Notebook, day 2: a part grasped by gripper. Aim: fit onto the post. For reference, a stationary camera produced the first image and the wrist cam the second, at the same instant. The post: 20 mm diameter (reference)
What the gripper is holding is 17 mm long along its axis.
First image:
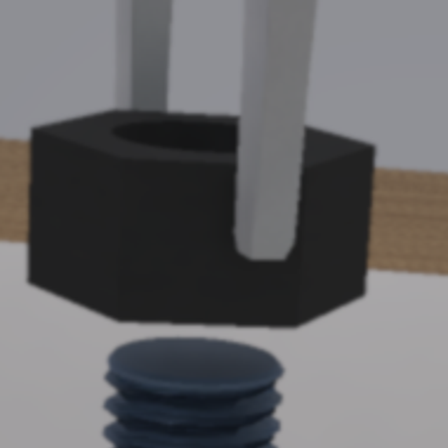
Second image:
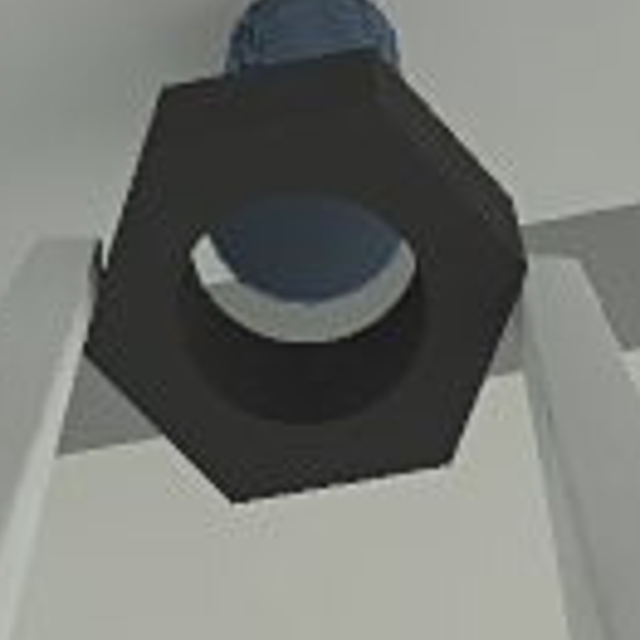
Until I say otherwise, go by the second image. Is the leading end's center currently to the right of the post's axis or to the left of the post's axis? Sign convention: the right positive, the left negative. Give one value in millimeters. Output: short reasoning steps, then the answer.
Leading end at (305, 237), post at (306, 209)
Gap along the axis ≈ 7.4 mm
Pushed straight on, it lands at (306, 208)
Its miss has a component of 0.6 px to the left
Scale that way ≈ 10.97 px/mm
Offset = 0.6 / 10.97 = 0.1 mm
So: -0.1
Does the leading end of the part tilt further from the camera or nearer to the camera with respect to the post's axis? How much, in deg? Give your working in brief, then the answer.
Leading end at (305, 237)
10 mm back along its center line: (303, 279)
If it were straight, that would be at (303, 279)
The difference has a component of 0.0 px nearer to the camera
At about 11.13 px/mm, that's 0.0 / 11.13 = 0.0 mm
Its tail end leans asin(0.0 / 10) = 0° that way
So: 0°
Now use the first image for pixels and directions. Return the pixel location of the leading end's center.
(198, 291)
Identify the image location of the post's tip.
(195, 357)
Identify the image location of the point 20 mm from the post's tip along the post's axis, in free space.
(204, 177)
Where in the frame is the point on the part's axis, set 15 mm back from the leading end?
(204, 154)
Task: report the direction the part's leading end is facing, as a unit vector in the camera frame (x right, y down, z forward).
[-0.08, 0.95, 0.29]
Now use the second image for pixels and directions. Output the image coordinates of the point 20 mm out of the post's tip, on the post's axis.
(303, 291)
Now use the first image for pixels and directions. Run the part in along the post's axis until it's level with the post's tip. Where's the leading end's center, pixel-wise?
(195, 357)
